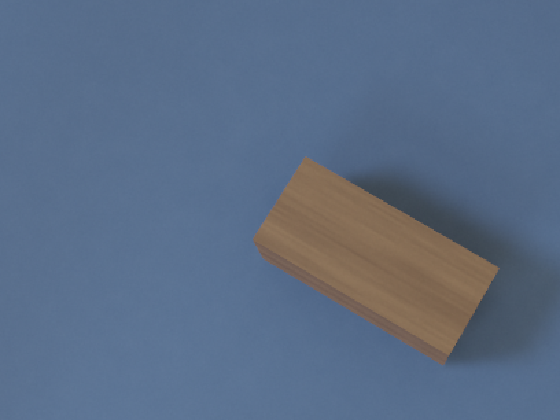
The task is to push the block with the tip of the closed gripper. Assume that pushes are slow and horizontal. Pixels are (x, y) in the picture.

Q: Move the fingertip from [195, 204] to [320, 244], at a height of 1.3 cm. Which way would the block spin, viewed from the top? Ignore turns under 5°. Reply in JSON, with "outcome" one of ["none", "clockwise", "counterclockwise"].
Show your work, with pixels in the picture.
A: In the picture, it goes mostly right.
The center of mass is at [375, 263].
The push's line passes through the center of mass.
Pushing right, through the center of mass, slides it with almost no turn.
Answer: {"outcome": "none"}
